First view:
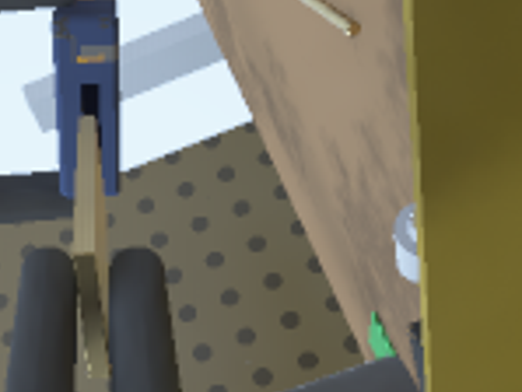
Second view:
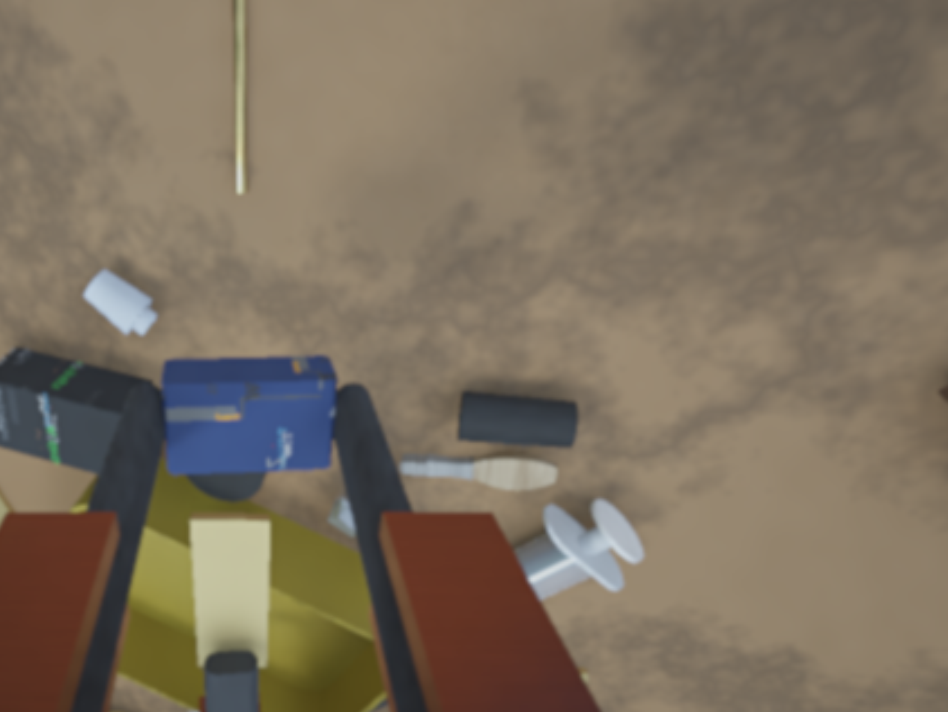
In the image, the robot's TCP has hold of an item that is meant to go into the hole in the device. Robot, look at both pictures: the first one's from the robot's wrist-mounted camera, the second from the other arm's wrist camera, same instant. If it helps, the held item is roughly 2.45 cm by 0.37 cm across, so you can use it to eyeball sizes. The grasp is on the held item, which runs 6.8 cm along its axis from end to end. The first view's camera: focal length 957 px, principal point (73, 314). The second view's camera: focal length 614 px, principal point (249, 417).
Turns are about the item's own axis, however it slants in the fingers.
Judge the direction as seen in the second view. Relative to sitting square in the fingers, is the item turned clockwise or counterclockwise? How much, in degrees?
clockwise, 6 degrees

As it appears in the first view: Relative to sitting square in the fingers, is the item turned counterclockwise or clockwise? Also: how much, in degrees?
counterclockwise, 6 degrees

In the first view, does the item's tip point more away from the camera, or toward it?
away
